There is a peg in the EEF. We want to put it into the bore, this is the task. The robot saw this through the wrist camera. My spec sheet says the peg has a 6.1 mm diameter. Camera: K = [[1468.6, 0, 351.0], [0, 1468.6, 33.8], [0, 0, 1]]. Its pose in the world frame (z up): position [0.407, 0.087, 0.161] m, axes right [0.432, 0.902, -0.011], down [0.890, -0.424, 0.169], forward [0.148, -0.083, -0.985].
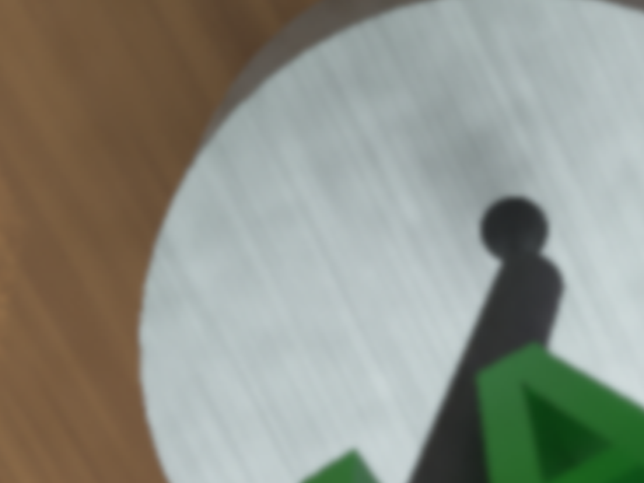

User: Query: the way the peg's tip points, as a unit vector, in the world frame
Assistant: [0.09, 0.21, -0.97]

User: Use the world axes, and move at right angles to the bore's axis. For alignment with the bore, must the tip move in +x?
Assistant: No

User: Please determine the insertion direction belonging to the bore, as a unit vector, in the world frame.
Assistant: [0.00, 0.00, -1.00]

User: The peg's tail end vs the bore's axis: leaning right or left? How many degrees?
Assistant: Left, 13 degrees

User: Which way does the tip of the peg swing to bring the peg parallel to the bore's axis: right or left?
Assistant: Left

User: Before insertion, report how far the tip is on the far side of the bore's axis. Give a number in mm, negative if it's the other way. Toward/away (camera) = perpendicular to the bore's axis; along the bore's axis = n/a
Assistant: +2.5
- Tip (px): (529, 284)
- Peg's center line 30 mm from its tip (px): (476, 434)
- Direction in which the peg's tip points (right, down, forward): [0.24, -0.18, 0.96]
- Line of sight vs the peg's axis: 21 degrees
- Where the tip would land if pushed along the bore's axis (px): (519, 255)
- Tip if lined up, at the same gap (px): (523, 257)
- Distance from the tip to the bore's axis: 2.5 mm
